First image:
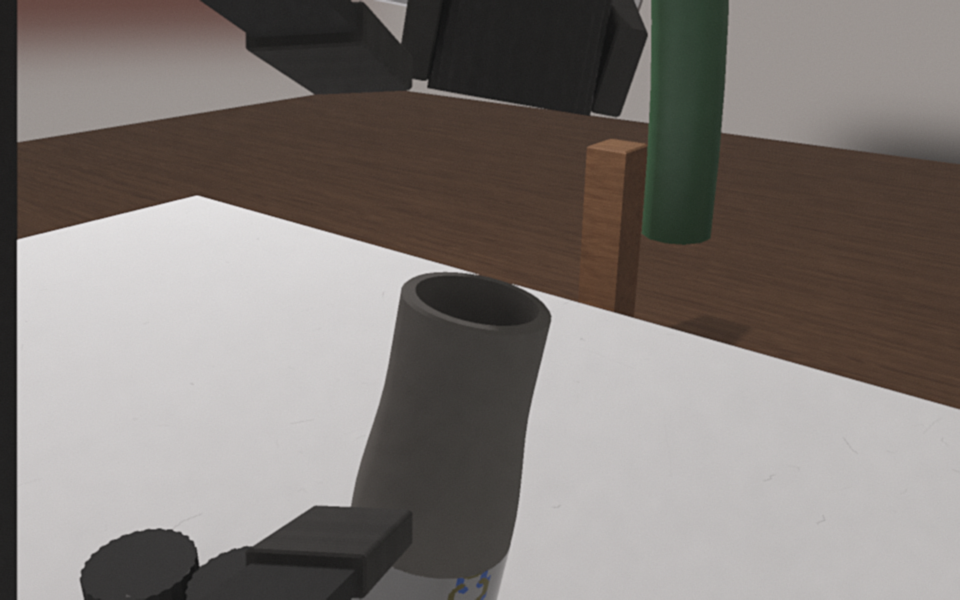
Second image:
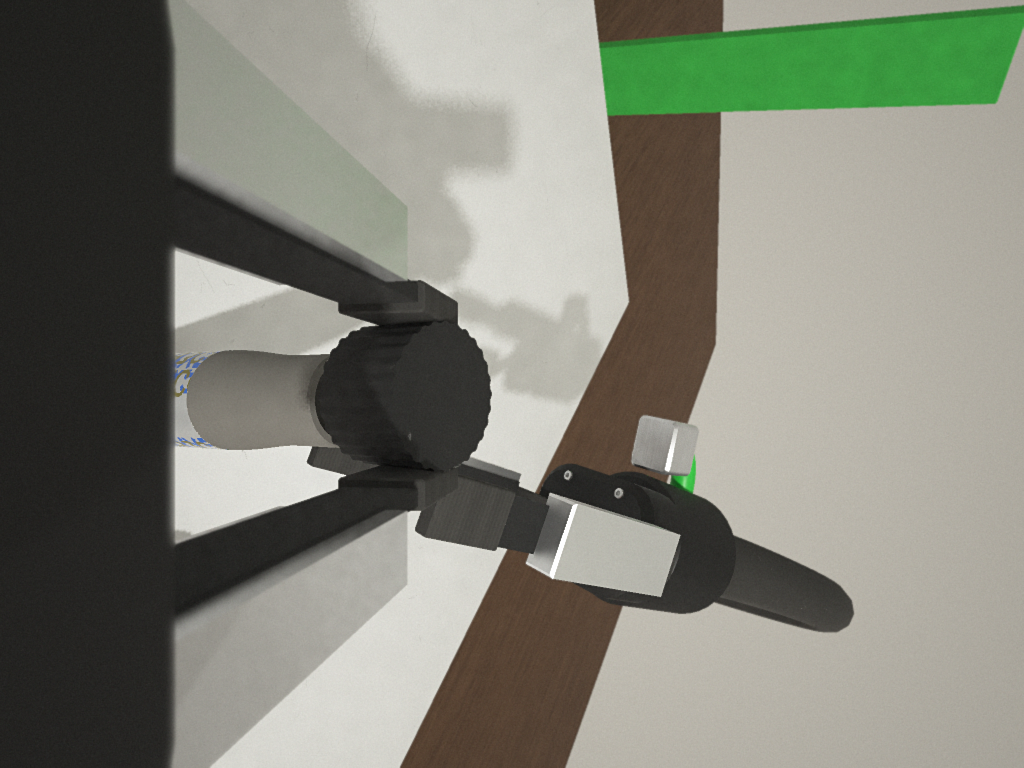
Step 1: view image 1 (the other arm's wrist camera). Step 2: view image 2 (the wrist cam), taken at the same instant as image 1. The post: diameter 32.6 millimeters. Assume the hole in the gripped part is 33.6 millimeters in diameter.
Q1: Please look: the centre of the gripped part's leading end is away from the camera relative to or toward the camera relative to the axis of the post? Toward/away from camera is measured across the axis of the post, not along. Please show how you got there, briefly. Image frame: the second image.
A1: The second image: leading end at [375, 394], post at [344, 400]
The first image: leading end at [508, 102], post at [477, 299]
Let g be the gap along the axis, d the offset away from the second image's camera, and s the offset downward in the second image
s ≈ -1.8 mm
In the second image it looks 8.3 mm out along the axis: 0.73 g + 0.69 d = 8.3
In the first image it looks 45.4 mm out along the axis: 0.94 g - 0.35 d - 0.05 s = 45.4
Solving: g = 37.8 mm, d = -28.0 mm
Answer: toward

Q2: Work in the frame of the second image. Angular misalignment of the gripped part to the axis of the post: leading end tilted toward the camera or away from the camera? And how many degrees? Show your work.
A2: If it were straight, the gripped part would be seen about 49° from end-on
It's seen about 42° from end-on
Its tail end leans 49 - 42 = 7° toward the camera, so its leading end points away from the camera
Answer: away, 7°

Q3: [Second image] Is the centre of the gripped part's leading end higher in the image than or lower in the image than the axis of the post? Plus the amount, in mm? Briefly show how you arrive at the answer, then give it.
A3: Leading end at [375, 394], post at [344, 400]
Gap along the axis ≈ 38.0 mm
Pushed straight on, it lands at [278, 394]
Its miss has a component of 5.5 px up in the image
Scale that way ≈ 3.08 px/mm
Offset = 5.5 / 3.08 = 1.8 mm
Answer: higher, 1.8 mm
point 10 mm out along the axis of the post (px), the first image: [486, 255]
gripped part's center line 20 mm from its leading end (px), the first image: [524, 10]
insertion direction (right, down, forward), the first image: [-0.19, 0.92, 0.35]
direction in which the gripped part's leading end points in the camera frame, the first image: [-0.16, 0.96, 0.24]
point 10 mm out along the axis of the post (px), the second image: [366, 400]
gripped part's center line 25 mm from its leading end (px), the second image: [444, 396]
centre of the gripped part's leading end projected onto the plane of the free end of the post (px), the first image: [476, 257]
